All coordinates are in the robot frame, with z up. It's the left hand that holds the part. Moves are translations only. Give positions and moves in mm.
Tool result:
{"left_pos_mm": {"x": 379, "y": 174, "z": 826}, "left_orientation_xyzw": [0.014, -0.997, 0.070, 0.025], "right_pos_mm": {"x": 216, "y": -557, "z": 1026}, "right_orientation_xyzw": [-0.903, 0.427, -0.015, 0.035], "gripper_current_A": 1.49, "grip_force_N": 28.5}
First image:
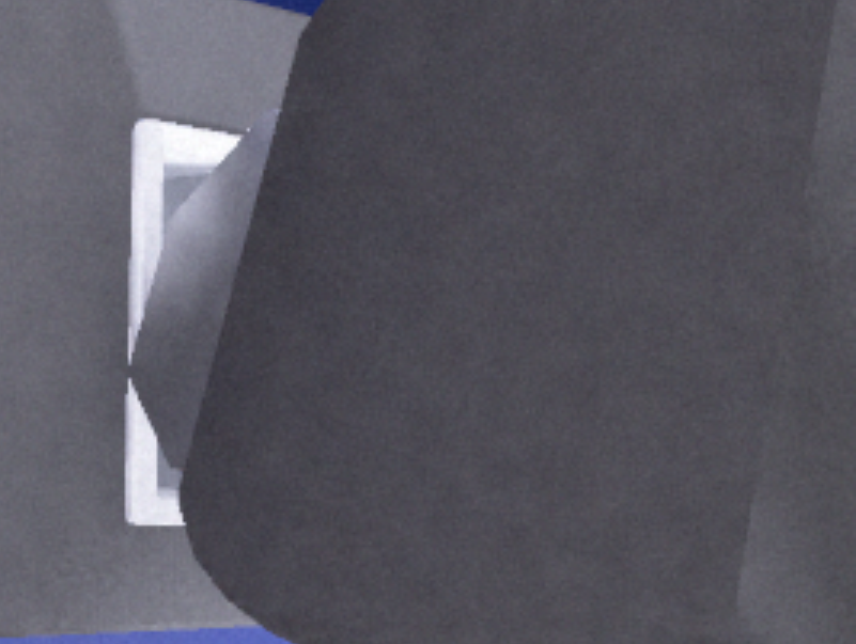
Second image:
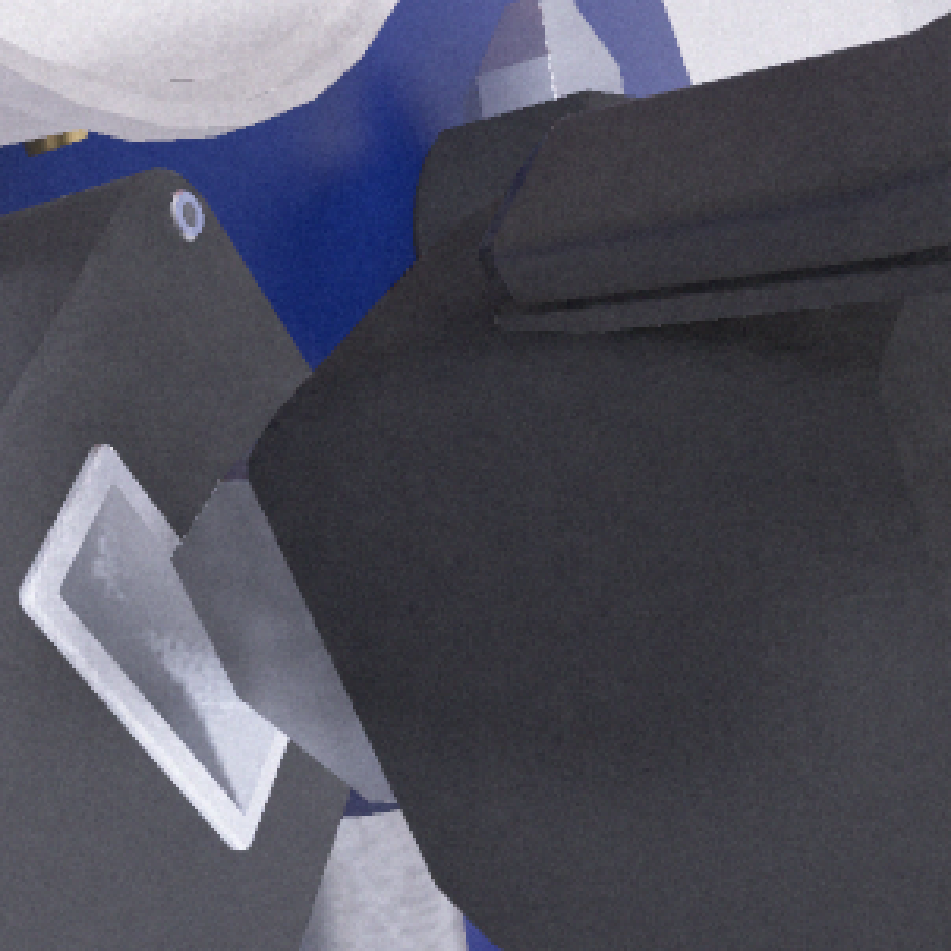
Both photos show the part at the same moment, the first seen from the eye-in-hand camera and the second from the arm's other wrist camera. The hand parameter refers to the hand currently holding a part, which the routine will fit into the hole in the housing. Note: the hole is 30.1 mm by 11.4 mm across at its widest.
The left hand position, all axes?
{"x": 379, "y": 174, "z": 826}
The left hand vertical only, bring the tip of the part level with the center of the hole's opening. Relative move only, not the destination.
{"x": 0, "y": 0, "z": -1}
